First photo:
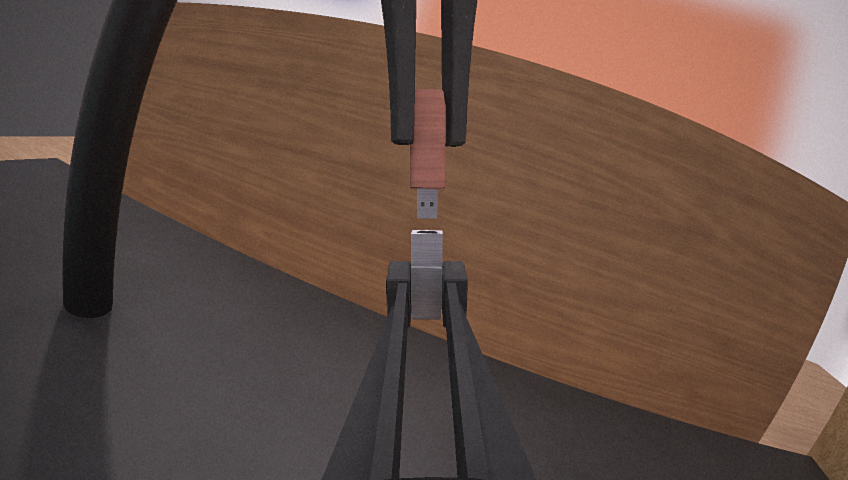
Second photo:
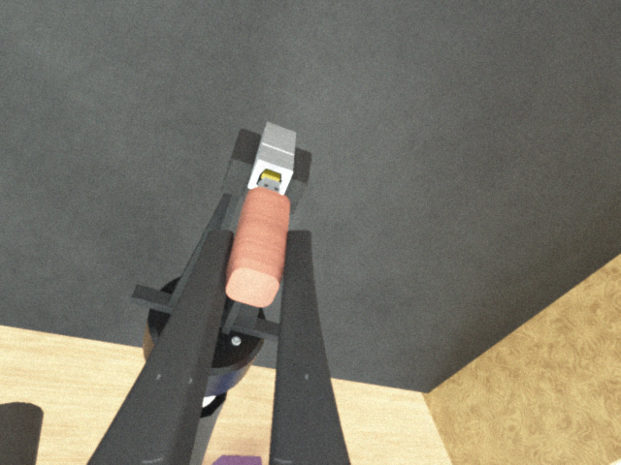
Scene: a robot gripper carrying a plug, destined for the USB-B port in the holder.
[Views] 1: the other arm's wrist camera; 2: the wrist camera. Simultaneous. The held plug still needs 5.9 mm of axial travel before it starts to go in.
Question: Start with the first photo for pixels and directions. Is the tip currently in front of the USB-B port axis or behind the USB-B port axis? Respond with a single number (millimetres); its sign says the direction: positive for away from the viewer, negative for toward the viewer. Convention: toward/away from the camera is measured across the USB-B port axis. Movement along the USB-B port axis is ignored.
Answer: 0.0
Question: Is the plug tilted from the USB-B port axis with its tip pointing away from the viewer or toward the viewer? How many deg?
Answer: 0.0°
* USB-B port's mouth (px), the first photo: (427, 232)
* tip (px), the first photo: (427, 217)
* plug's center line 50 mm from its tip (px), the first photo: (427, 95)
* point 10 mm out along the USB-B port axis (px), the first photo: (427, 207)
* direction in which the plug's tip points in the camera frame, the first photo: [0.00, 0.99, 0.15]
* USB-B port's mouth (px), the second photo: (270, 179)
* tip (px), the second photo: (269, 187)
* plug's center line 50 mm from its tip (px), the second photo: (253, 284)
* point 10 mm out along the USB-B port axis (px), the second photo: (267, 193)
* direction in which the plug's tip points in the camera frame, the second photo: [0.01, -0.56, 0.83]
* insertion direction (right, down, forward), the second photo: [0.01, -0.56, 0.83]
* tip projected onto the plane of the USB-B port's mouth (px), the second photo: (270, 179)
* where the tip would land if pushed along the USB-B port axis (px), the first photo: (427, 232)
